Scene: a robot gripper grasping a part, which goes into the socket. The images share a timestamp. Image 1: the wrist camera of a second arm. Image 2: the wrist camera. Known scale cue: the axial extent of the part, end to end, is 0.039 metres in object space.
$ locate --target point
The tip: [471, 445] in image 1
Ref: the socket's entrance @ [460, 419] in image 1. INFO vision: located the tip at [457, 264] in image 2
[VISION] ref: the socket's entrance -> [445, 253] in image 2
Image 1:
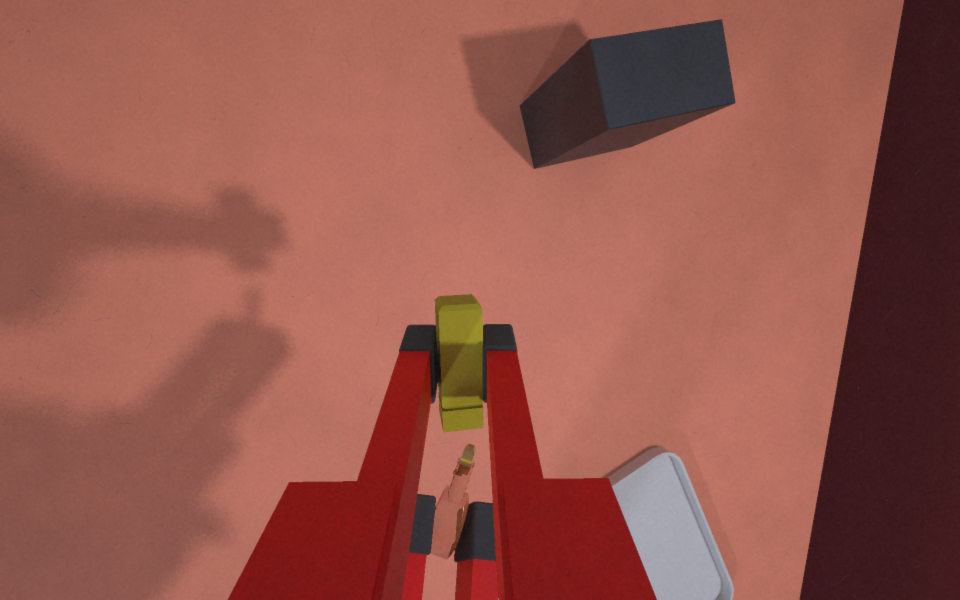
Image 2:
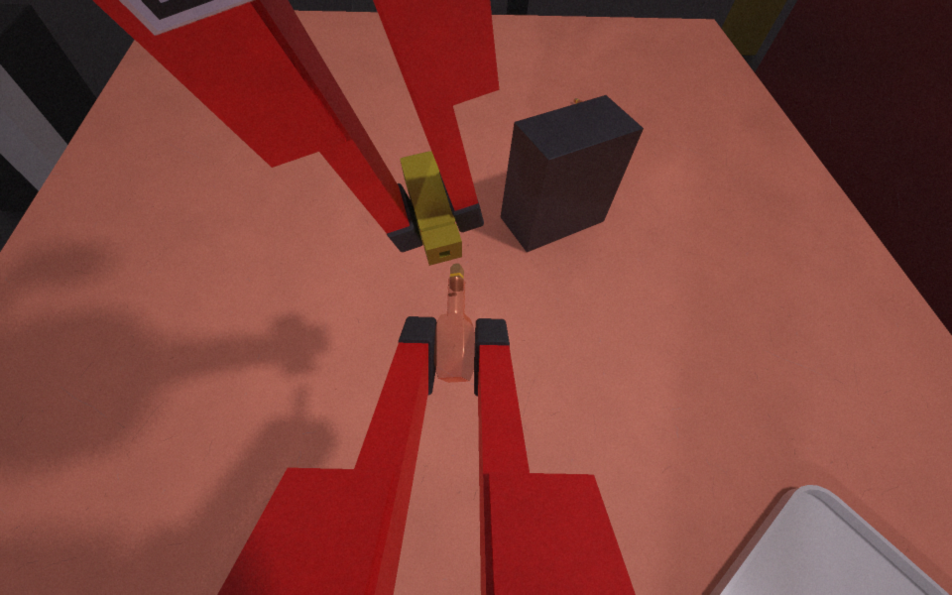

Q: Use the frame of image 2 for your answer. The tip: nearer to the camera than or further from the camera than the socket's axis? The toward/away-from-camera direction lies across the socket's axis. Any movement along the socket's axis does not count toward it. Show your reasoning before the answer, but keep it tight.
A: Image 2: tip at [457, 264], socket at [445, 253]
Image 1: tip at [471, 445], socket at [460, 419]
Let g be the gap along the axis, d the offset away from image 2's camera, and s the offset to the right in image 2
s ≈ 3.0 mm
In image 2 it looks 4.6 mm out along the axis: 0.9 g + 0.43 d = 4.6
In image 1 it looks 8.2 mm out along the axis: 0.85 g - 0.52 d - 0.02 s = 8.2
Solving: g = 7.1 mm, d = -4.2 mm
So: nearer

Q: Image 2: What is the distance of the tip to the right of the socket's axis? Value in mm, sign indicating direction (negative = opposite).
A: 3.0

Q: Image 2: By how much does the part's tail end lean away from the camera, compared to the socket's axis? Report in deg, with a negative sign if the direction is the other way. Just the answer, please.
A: -3
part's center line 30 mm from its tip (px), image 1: [446, 525]
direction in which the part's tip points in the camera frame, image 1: [0.28, -0.94, -0.21]
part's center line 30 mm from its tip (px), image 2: [454, 351]
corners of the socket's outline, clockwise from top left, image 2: [439, 252], [450, 250], [450, 254], [439, 257]
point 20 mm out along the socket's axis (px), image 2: [460, 305]
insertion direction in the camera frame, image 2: [-0.29, -0.90, 0.33]
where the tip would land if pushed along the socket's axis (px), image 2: [451, 246]
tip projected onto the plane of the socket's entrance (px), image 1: [470, 426]
